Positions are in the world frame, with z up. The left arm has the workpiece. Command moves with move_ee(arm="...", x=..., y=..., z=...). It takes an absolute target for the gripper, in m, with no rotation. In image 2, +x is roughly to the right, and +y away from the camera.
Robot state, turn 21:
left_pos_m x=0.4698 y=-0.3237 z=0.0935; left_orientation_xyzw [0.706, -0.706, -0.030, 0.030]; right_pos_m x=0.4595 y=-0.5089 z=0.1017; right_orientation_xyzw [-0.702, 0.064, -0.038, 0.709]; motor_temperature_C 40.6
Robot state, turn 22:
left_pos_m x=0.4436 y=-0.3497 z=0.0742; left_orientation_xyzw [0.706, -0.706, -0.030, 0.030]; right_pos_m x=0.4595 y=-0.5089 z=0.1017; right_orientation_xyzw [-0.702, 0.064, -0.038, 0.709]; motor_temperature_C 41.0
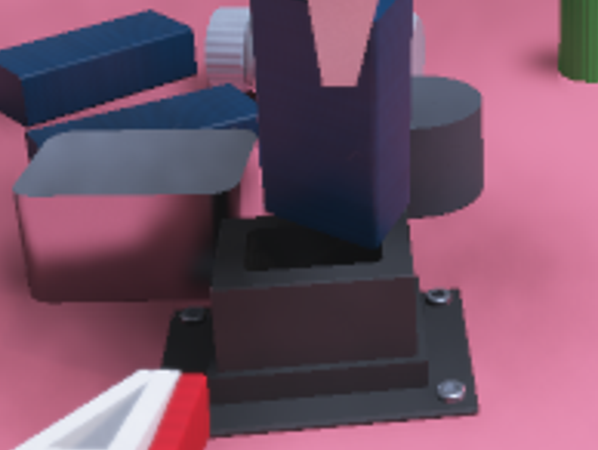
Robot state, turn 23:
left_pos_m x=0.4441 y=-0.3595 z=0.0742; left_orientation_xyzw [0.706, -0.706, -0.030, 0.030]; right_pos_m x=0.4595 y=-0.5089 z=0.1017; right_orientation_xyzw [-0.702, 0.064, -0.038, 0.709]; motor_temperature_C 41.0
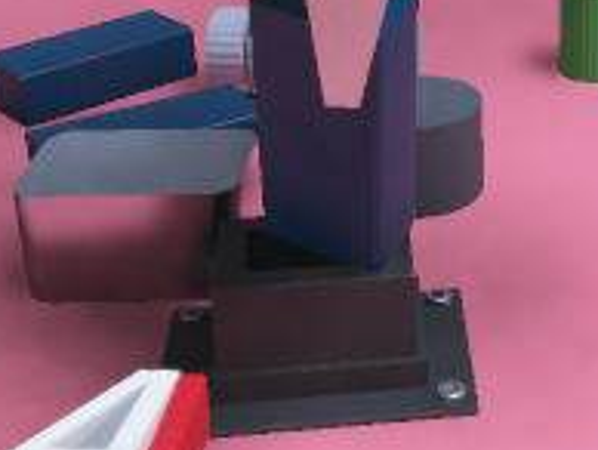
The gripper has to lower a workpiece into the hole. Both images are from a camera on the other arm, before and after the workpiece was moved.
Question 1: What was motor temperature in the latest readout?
41.0 C

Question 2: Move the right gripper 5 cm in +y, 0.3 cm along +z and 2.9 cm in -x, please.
move_ee(arm="right", x=0.4305, y=-0.4589, z=0.1047)
